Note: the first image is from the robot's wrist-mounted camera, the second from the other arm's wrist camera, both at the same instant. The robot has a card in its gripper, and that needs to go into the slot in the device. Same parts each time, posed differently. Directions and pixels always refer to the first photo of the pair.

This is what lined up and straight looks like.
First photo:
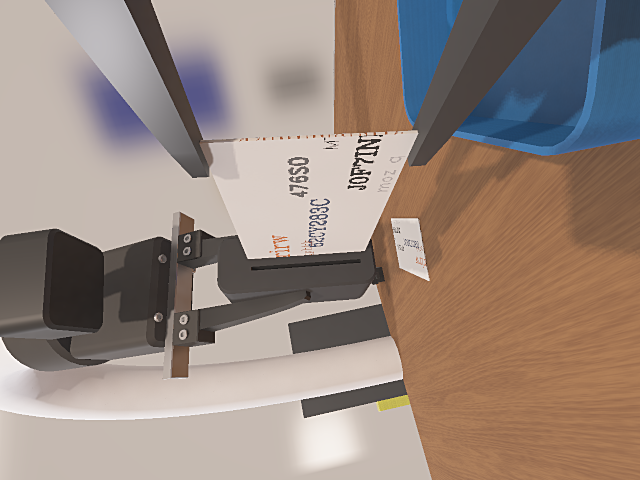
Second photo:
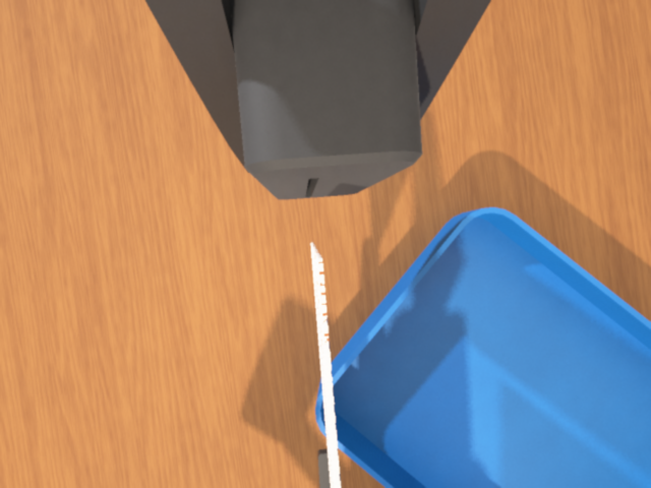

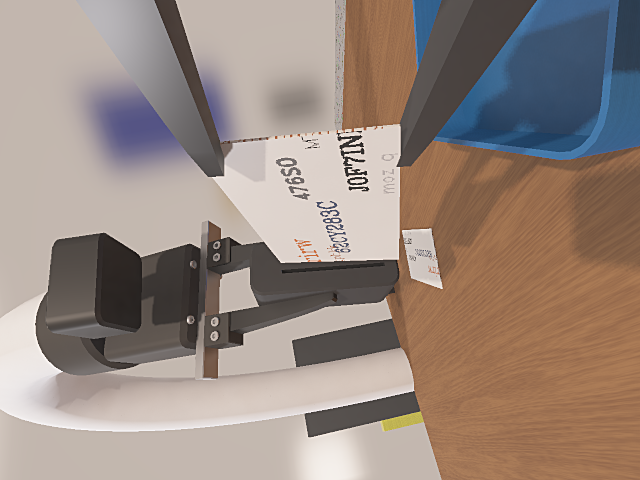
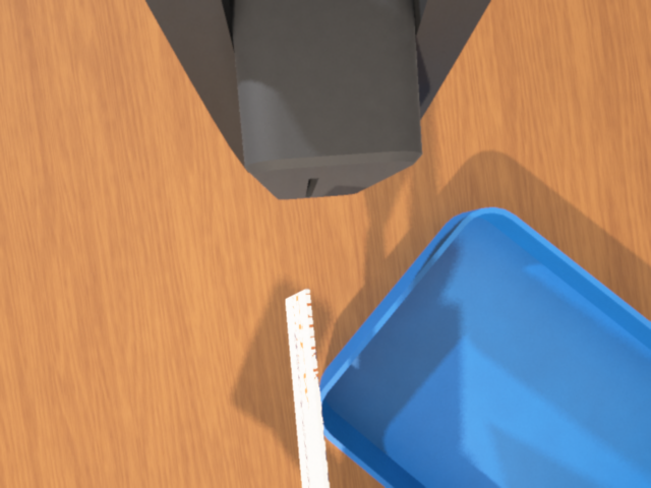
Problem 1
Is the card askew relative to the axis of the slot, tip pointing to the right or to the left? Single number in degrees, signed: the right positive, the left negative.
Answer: 13
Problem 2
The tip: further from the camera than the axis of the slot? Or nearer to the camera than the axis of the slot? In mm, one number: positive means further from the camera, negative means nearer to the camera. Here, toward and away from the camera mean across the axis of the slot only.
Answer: -6
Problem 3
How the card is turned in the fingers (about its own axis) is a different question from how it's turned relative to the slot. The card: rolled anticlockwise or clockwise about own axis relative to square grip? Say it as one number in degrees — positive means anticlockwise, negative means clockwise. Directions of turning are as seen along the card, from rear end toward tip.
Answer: -8
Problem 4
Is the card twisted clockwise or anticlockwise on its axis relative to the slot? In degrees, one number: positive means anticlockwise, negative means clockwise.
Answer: -8
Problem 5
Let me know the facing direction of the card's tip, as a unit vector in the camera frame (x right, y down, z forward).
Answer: [0.19, 0.41, 0.89]

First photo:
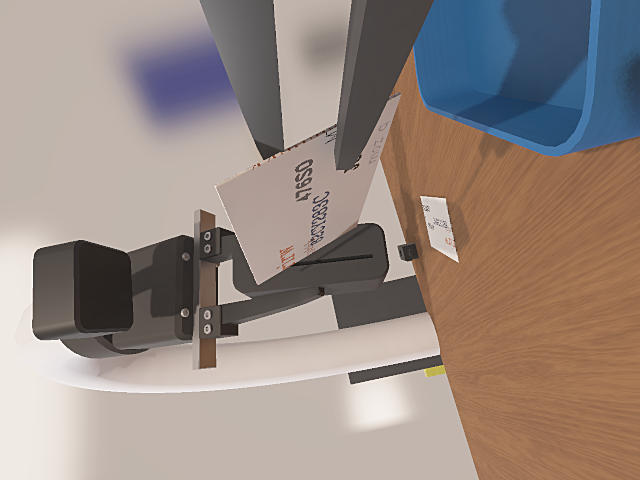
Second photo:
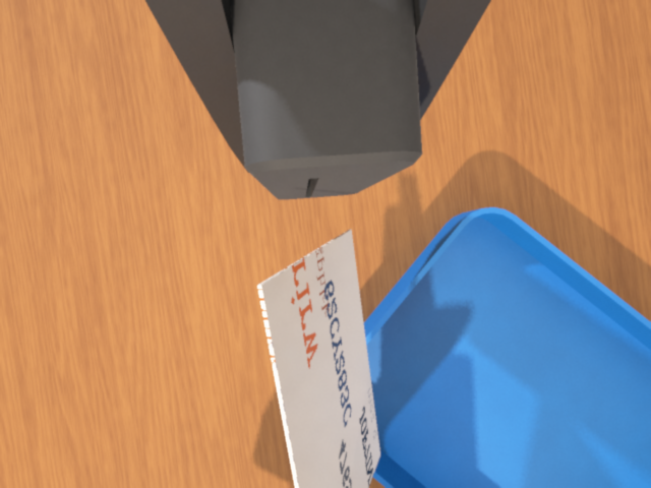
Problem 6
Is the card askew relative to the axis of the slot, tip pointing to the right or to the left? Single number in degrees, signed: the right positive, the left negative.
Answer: -7
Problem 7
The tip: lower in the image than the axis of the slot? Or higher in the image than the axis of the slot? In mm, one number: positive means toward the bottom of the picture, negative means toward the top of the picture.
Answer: 0
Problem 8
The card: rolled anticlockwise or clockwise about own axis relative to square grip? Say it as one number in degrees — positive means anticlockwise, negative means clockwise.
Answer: 28
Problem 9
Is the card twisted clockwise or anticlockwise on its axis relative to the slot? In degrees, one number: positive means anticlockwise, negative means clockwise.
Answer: 28
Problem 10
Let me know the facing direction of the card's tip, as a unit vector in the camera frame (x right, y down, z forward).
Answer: [-0.04, 0.37, 0.93]

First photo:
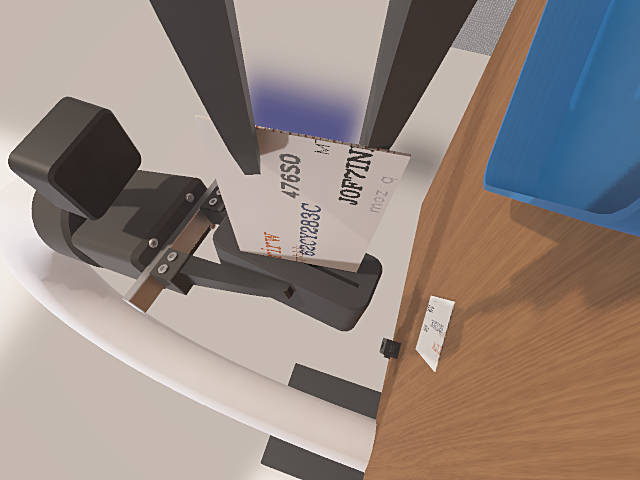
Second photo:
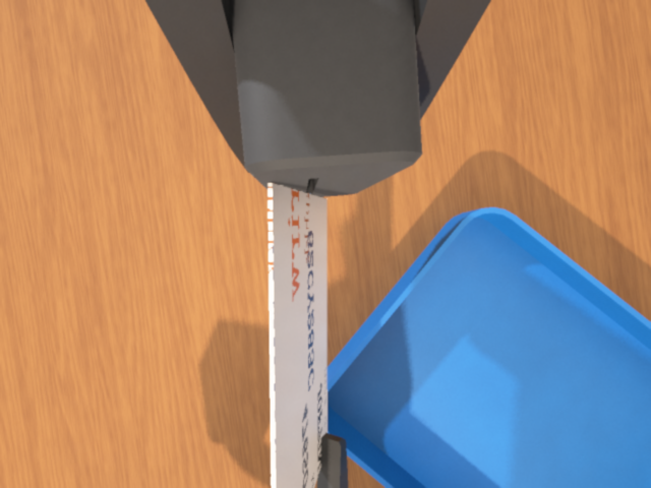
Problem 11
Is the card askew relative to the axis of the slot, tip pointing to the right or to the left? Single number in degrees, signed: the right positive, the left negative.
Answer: 1
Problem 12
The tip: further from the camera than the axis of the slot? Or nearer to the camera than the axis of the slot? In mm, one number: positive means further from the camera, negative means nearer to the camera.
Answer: -1
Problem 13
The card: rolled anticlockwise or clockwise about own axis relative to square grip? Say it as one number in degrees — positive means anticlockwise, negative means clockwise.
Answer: -15
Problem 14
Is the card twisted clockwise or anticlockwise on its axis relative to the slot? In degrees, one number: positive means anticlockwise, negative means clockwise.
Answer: 15
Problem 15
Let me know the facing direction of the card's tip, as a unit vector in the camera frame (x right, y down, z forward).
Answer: [-0.07, 0.41, 0.91]
